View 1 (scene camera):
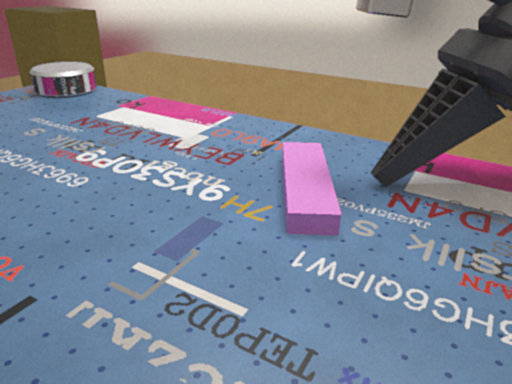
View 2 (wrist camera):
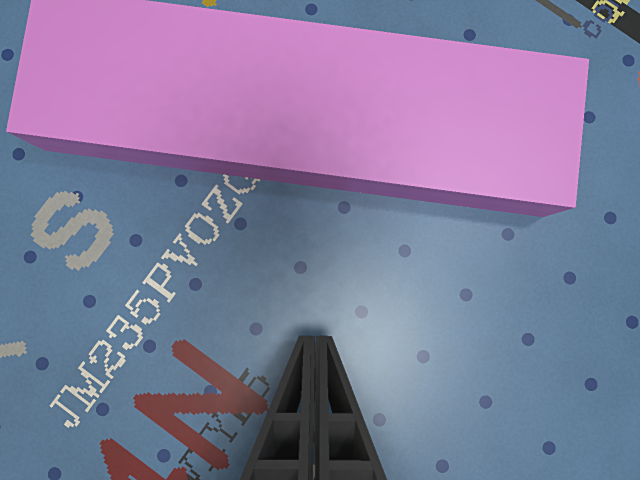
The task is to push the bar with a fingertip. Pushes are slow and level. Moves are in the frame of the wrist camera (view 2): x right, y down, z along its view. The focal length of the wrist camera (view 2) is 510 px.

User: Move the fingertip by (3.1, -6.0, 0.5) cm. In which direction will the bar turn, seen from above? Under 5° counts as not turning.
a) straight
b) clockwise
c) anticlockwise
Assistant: c
